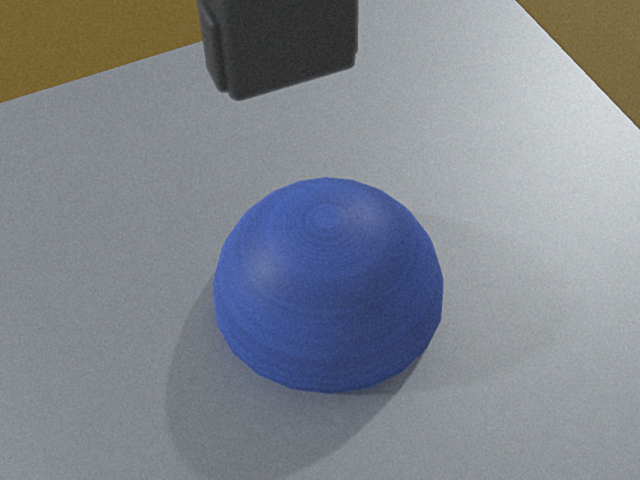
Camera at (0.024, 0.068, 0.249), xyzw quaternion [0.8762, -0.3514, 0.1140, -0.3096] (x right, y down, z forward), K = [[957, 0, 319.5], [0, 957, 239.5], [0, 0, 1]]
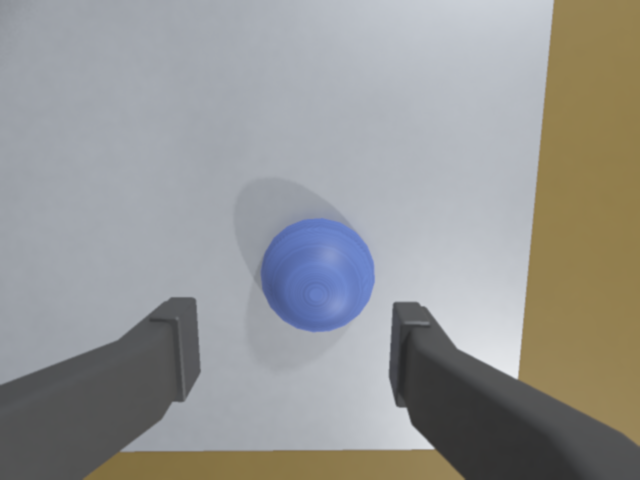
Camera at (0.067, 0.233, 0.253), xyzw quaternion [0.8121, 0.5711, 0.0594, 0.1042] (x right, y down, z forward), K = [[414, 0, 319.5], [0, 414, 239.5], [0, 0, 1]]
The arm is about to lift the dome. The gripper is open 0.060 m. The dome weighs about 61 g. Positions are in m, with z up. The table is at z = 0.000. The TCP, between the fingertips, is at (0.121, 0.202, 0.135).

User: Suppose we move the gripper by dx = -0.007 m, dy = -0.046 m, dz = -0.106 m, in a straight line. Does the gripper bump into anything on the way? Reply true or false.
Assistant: true
